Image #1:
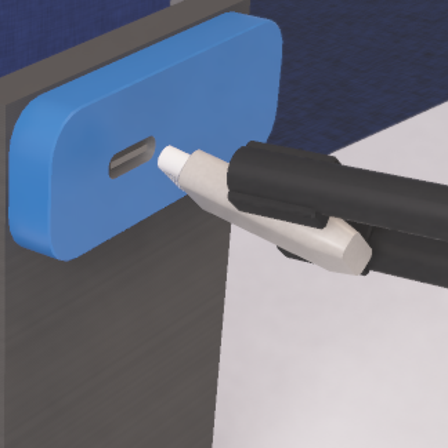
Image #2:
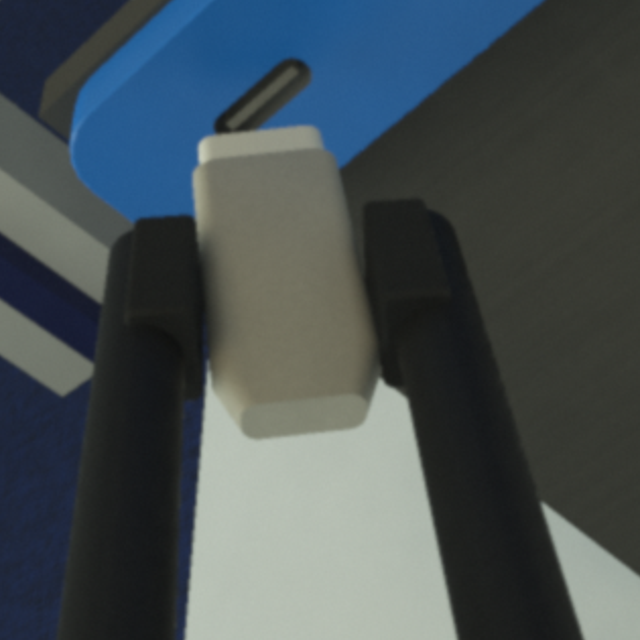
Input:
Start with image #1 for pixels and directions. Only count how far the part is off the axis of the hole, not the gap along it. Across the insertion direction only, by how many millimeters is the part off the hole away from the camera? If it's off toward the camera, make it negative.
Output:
-0.9 mm
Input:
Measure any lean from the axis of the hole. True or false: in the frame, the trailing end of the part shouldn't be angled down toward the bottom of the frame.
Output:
True
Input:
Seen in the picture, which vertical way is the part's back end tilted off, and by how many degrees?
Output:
Down, 8°
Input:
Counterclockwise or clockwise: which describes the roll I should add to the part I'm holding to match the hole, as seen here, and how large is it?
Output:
Counterclockwise, 41°.
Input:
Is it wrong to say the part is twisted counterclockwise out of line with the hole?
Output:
Yes
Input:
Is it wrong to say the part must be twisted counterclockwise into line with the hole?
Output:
No
